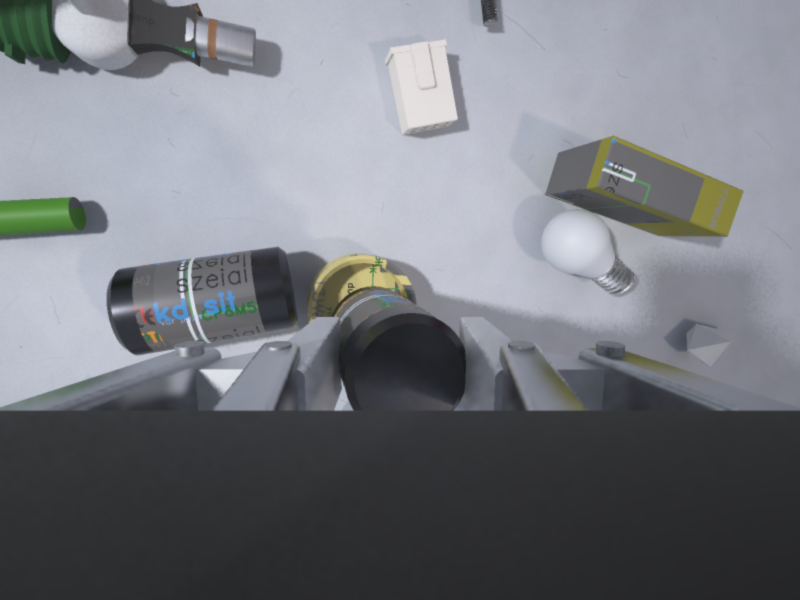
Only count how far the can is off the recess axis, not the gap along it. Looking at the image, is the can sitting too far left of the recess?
No
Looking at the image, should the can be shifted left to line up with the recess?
Yes
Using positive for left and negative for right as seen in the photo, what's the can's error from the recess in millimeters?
-1.0 mm
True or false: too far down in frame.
True
